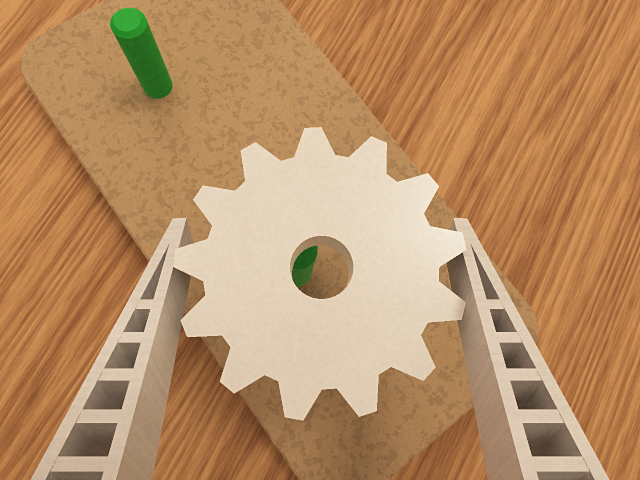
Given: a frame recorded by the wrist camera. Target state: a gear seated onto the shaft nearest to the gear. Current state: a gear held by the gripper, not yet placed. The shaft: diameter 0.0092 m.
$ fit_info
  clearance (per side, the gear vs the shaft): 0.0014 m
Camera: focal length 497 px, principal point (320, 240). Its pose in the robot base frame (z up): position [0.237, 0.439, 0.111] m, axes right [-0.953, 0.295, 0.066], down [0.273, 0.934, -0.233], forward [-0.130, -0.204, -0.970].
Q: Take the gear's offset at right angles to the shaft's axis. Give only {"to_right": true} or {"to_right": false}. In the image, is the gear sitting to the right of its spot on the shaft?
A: {"to_right": true}
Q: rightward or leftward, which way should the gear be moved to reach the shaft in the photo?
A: leftward
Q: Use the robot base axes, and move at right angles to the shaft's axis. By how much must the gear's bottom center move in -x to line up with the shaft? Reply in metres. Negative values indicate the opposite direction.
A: -0.002
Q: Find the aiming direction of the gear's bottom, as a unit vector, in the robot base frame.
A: [-0.06, -0.05, -1.00]
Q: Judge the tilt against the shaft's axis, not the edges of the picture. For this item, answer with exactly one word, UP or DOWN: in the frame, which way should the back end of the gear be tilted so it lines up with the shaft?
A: UP
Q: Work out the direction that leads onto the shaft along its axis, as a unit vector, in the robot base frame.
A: [0.00, 0.00, -1.00]
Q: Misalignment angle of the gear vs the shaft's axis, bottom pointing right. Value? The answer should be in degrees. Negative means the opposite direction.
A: +3
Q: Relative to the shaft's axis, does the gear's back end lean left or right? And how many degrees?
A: Left, 3°
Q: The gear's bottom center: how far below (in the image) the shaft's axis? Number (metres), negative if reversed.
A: +0.007
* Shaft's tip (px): (298, 248)
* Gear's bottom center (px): (320, 273)
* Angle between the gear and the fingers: 59°
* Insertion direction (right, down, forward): [-0.07, 0.23, 0.97]
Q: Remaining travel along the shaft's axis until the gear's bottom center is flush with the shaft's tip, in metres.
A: Unclear when looking along the axis: roughly 0.003 to 0.016 m. A look from the side would help.
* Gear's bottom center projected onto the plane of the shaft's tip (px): (317, 280)
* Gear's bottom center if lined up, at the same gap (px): (299, 238)
